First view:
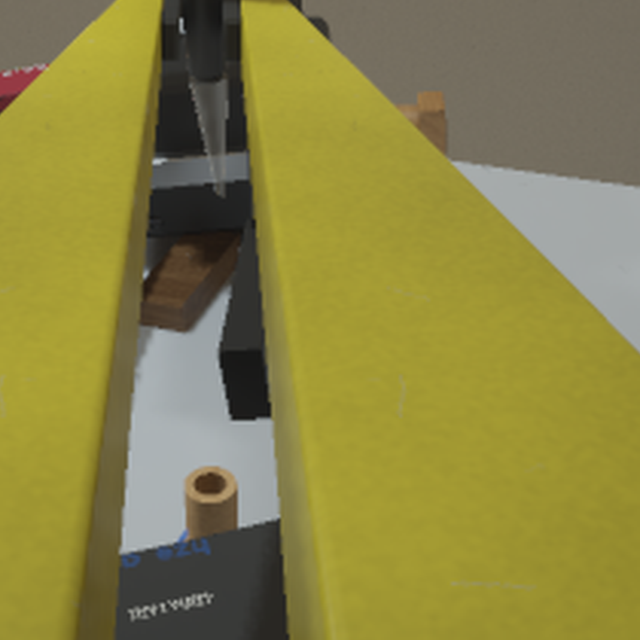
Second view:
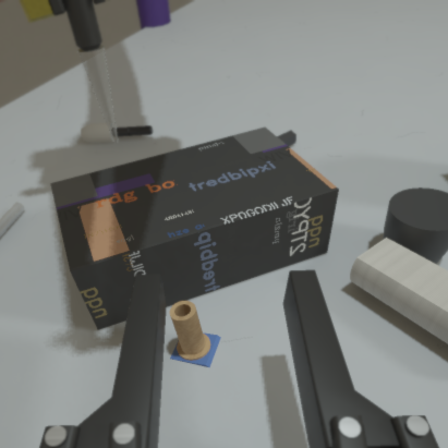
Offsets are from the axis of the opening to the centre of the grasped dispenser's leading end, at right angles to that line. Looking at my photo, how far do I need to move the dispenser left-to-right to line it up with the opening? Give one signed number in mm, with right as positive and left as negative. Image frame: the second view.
+3.5 mm
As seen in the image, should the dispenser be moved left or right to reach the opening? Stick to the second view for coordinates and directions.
Right
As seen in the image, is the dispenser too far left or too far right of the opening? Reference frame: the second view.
Too far left
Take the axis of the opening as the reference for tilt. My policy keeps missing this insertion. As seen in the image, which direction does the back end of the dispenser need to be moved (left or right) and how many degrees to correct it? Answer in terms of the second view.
Left, 4 degrees
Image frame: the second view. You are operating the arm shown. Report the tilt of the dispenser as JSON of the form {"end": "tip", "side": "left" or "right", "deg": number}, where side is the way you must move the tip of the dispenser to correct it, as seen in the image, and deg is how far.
{"end": "tip", "side": "right", "deg": 4}
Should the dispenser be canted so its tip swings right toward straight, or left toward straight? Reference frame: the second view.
Right
